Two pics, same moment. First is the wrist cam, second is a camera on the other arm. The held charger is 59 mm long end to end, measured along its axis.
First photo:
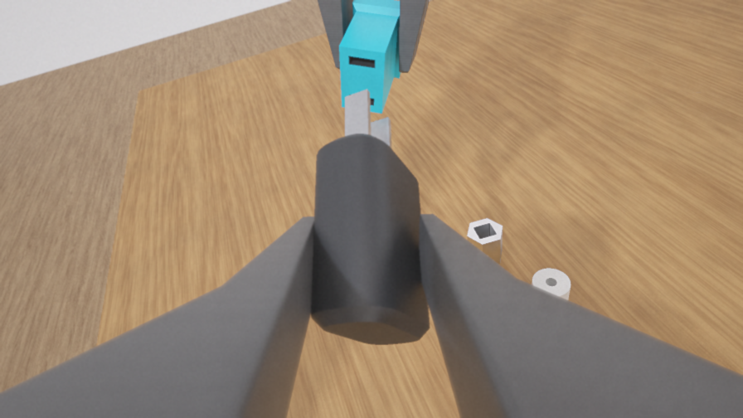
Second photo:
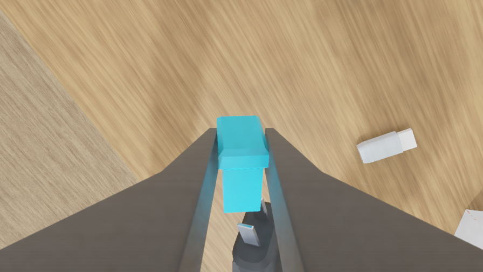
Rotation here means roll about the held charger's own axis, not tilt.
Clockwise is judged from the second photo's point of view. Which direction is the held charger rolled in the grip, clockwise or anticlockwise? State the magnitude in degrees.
26 degrees clockwise
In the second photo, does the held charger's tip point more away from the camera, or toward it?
toward
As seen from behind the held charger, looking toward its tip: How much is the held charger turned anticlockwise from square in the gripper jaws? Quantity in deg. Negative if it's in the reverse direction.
26
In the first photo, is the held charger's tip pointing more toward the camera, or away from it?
away
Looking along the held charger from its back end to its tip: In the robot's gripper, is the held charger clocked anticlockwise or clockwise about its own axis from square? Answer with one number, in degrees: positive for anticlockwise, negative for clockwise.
26
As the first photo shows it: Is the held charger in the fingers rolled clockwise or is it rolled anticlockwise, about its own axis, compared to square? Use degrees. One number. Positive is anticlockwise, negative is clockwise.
26
